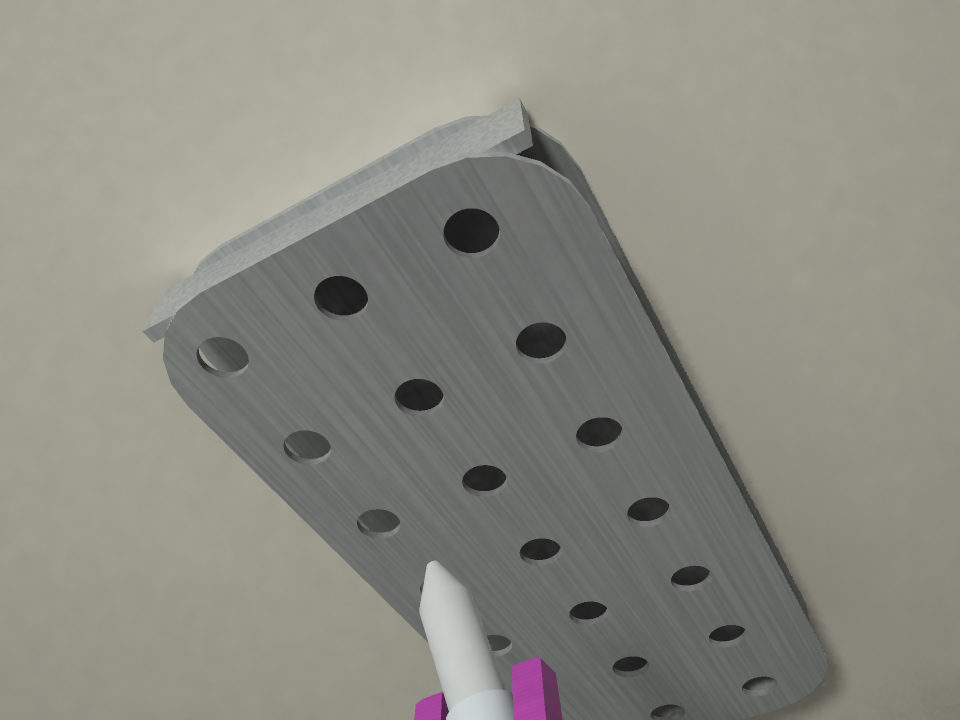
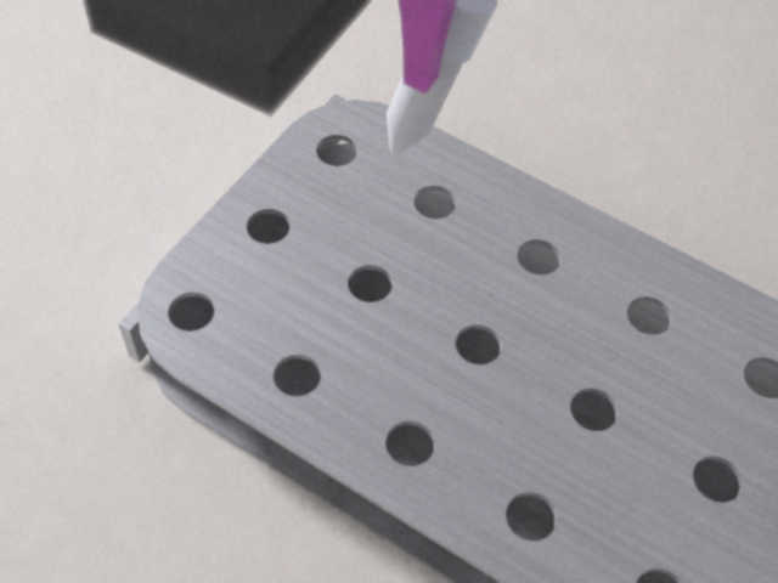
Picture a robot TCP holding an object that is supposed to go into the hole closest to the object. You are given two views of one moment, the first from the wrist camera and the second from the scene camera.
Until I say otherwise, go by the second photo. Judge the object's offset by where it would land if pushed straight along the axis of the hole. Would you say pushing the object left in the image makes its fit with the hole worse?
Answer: No
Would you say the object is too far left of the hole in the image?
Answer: No
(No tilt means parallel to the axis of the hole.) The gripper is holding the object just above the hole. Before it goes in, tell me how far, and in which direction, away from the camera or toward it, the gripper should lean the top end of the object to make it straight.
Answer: 7 degrees, toward the camera
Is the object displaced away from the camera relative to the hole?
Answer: Yes
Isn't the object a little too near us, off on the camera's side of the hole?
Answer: No
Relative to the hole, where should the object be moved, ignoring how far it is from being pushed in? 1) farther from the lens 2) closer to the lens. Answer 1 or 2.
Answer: 2
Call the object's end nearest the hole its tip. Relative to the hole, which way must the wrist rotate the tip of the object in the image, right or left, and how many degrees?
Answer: Right, 15 degrees
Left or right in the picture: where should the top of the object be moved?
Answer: Left
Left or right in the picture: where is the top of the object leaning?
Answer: Right
